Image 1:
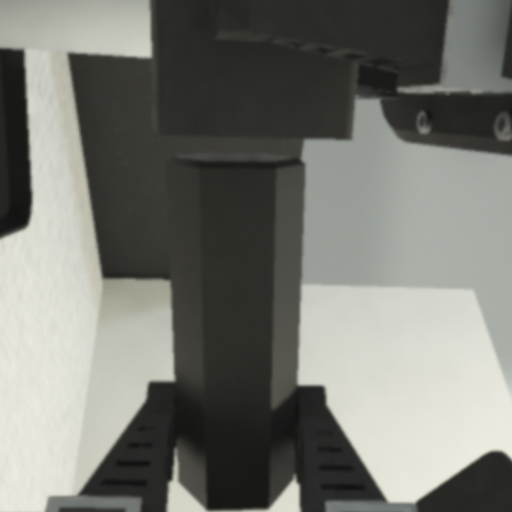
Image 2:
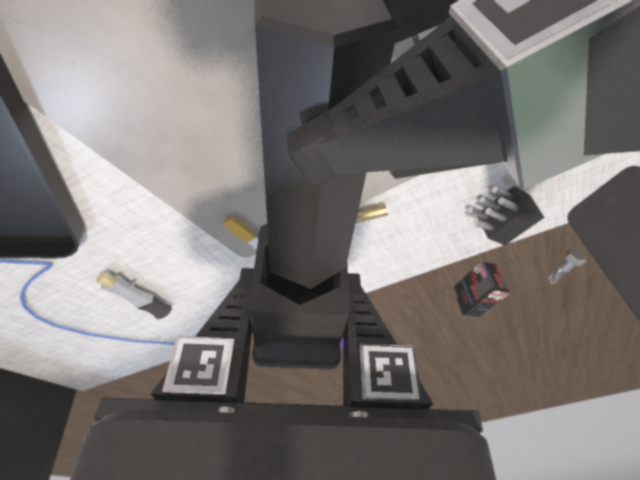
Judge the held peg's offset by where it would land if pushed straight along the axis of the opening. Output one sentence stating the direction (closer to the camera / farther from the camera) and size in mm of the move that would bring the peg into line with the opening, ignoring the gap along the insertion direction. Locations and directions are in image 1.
Move it 2 mm farther from the camera.
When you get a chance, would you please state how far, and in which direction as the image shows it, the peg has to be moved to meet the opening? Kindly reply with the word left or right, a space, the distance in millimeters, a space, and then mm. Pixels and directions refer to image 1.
right 2 mm
